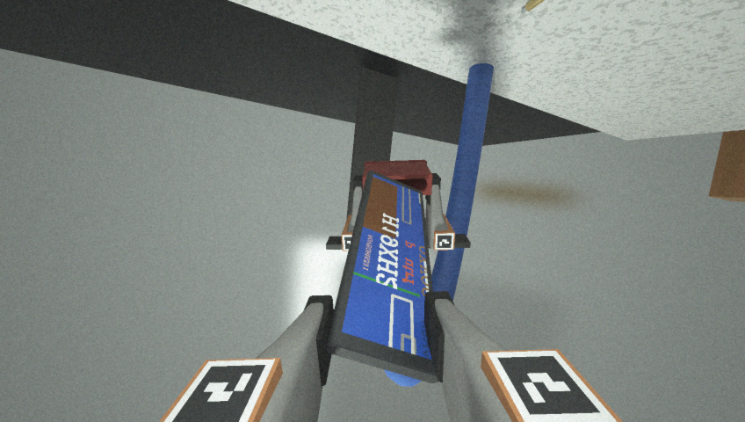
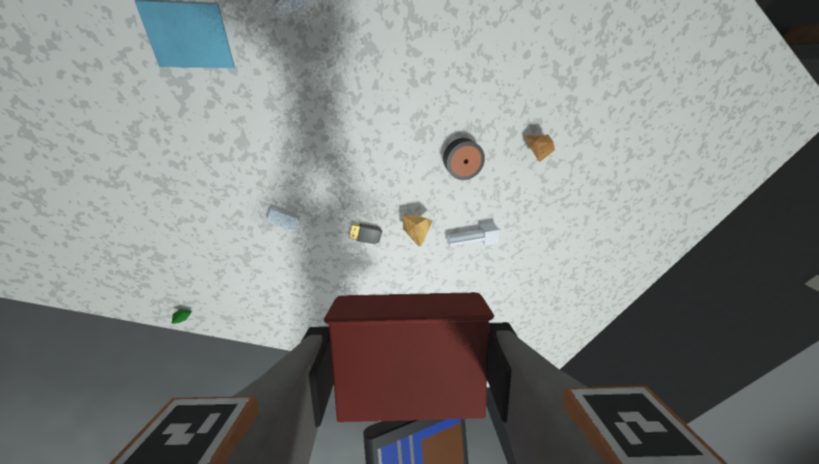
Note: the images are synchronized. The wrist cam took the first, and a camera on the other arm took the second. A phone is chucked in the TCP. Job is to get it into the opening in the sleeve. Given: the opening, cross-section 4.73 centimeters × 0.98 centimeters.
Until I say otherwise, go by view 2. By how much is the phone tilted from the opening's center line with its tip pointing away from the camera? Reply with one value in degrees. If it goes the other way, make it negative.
12
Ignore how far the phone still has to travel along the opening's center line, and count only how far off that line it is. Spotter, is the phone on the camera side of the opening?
No
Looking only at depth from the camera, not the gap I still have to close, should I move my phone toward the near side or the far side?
Toward the near side.
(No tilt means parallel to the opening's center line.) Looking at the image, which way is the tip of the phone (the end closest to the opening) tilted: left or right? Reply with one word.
left
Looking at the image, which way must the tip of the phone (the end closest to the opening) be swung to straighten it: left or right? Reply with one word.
right
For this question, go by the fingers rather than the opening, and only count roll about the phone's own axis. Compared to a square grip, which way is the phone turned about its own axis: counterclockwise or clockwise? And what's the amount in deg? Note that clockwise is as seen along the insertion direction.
25° clockwise
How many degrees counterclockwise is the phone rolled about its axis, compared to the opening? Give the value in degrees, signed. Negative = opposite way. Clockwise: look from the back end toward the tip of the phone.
-26
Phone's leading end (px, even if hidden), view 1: (394, 184)
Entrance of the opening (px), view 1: (397, 185)
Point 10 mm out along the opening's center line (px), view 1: (397, 189)
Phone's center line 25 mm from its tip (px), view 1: (393, 203)
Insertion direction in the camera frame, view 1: [0.04, -0.41, 0.91]
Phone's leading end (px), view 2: (416, 412)
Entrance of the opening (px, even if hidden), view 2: (411, 402)
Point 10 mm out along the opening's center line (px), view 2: (411, 423)
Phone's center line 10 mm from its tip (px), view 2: (418, 436)
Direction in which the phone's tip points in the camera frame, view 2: [-0.08, -1.00, 0.00]
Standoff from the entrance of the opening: 9 mm
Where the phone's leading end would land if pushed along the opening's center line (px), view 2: (416, 394)
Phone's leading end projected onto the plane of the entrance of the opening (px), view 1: (394, 181)
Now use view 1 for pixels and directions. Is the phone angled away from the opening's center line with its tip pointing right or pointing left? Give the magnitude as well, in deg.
5° right
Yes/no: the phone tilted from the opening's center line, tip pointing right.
Yes
